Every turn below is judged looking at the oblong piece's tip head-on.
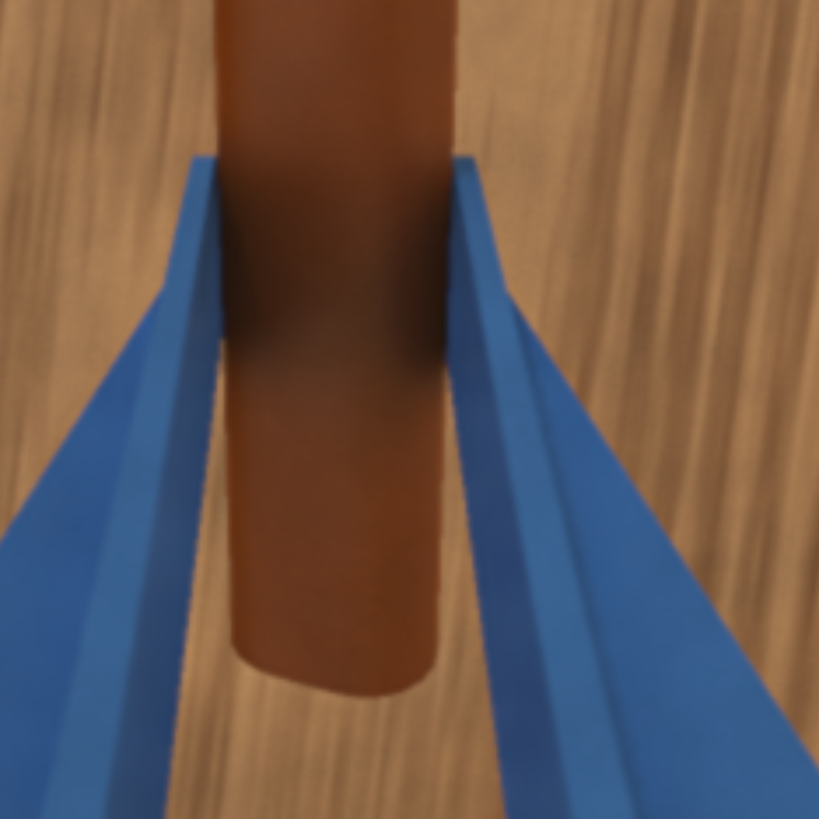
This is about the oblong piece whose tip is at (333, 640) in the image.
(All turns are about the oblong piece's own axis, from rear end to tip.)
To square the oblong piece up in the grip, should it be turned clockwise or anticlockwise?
Clockwise
